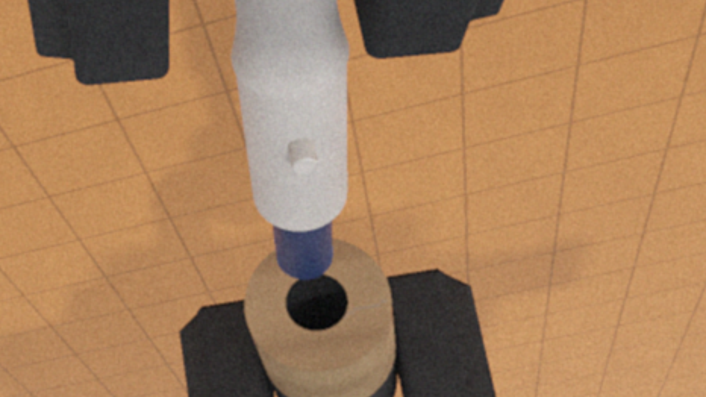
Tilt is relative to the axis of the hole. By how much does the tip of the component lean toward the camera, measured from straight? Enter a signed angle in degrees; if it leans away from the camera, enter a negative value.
4°

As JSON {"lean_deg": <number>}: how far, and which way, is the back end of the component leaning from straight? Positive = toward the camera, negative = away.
{"lean_deg": -4}

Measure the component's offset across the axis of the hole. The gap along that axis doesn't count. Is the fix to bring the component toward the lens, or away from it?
Toward the lens, 2.6 mm.

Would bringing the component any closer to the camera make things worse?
No

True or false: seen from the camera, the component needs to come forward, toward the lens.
True

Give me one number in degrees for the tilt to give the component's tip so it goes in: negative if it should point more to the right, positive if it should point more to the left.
-4°

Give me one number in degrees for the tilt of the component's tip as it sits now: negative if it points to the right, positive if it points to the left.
+4°
